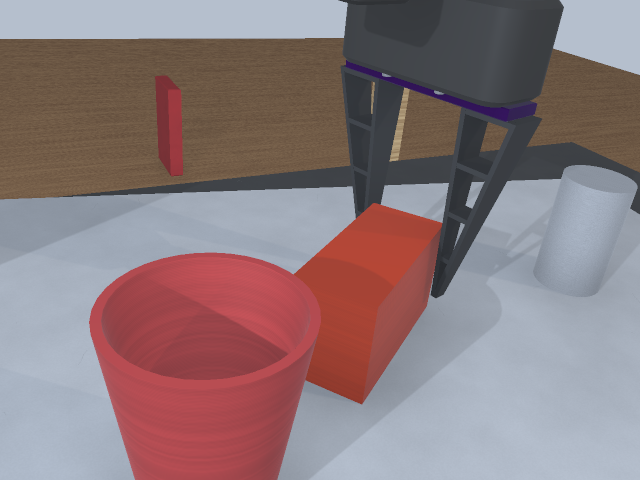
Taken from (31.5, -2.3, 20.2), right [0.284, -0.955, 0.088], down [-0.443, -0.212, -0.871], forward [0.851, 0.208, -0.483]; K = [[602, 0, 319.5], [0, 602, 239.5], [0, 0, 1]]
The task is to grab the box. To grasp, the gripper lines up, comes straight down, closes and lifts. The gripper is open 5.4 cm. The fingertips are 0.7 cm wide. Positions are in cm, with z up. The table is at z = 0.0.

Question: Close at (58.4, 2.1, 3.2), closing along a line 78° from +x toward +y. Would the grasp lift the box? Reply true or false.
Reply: false
